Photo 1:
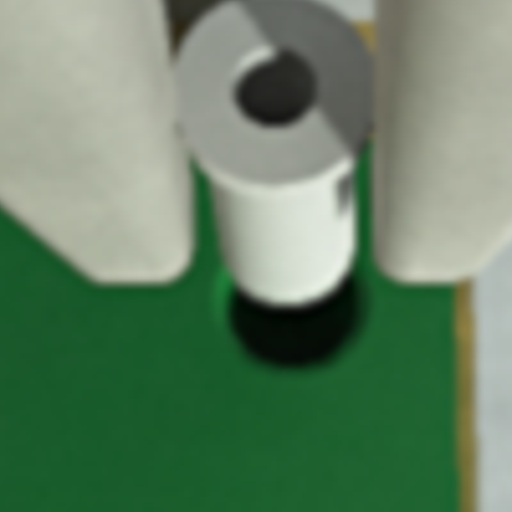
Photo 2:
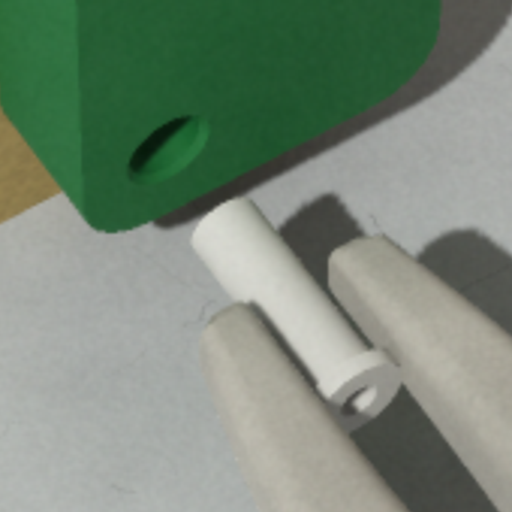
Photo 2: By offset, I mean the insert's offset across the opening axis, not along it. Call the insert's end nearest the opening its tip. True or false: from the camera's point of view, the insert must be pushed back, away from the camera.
False

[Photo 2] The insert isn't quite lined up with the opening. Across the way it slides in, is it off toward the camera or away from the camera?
away

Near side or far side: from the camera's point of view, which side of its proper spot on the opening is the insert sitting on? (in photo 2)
Far side
